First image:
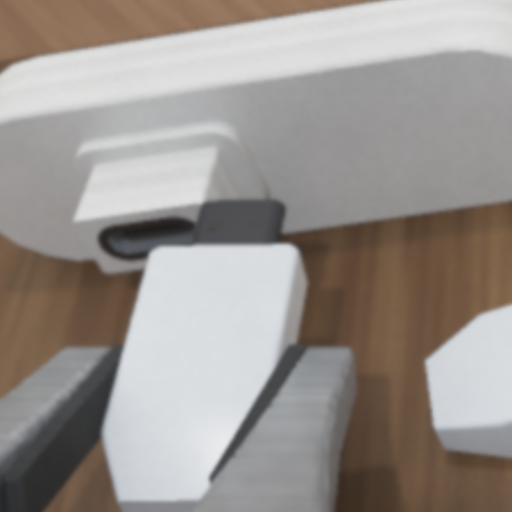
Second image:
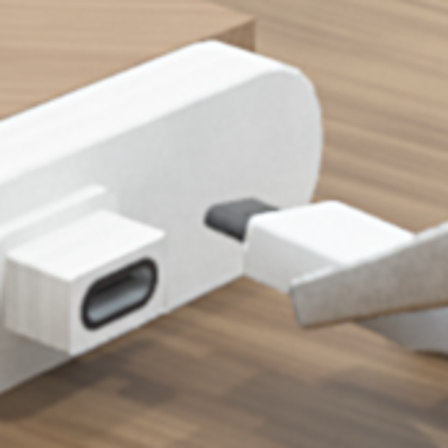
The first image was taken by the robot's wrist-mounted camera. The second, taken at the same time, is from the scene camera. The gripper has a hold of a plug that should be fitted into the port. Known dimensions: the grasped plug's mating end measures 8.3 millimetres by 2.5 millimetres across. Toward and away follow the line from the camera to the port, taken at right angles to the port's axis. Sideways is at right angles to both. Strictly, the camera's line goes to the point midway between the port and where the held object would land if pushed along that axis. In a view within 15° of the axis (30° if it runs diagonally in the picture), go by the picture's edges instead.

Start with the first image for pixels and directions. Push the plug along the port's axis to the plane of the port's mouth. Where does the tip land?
(249, 185)

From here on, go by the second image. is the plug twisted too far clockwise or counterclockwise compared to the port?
clockwise

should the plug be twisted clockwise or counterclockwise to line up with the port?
counterclockwise

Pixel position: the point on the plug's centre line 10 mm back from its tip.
(310, 247)

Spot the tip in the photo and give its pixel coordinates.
(228, 211)

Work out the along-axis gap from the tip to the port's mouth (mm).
2.7 mm

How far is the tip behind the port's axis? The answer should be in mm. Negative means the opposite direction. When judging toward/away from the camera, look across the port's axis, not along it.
8.0

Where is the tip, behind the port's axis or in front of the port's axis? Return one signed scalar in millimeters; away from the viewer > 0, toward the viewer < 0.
8.0

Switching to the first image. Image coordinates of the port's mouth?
(151, 238)

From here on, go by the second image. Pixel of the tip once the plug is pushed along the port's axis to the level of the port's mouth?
(206, 203)

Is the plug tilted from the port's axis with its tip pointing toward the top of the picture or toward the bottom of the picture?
up

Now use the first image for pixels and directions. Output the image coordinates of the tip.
(243, 206)

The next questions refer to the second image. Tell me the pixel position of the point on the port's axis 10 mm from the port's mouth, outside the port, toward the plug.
(201, 325)

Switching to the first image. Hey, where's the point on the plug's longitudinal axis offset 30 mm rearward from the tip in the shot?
(180, 481)

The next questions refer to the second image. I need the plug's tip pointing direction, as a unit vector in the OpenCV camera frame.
[-0.83, -0.36, 0.42]

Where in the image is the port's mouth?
(119, 293)

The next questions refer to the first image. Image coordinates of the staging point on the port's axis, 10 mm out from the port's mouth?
(126, 316)

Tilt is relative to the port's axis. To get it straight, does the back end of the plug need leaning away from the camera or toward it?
Toward the camera
